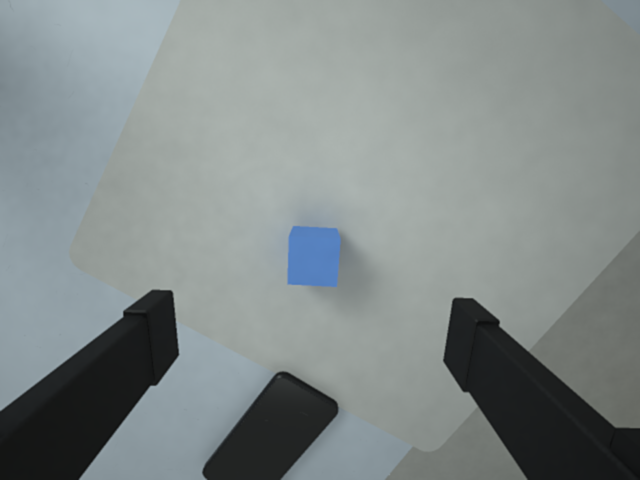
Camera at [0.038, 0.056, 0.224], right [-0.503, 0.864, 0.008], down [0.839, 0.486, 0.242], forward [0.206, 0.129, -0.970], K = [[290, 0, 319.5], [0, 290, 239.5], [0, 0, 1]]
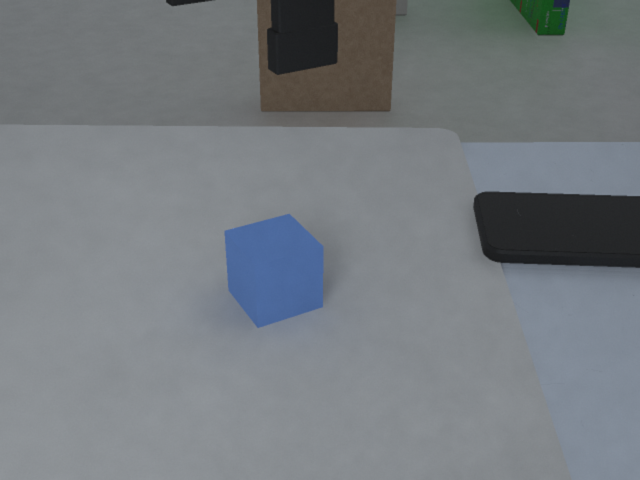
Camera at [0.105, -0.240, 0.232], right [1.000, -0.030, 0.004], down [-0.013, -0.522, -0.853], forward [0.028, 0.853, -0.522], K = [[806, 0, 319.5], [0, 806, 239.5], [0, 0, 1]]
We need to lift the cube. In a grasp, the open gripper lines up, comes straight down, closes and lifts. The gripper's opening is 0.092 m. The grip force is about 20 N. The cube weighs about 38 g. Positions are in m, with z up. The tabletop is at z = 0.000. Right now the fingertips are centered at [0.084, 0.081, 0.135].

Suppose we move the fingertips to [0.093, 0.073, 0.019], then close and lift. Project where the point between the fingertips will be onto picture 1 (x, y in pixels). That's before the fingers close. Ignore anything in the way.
[301, 246]

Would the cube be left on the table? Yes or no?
No
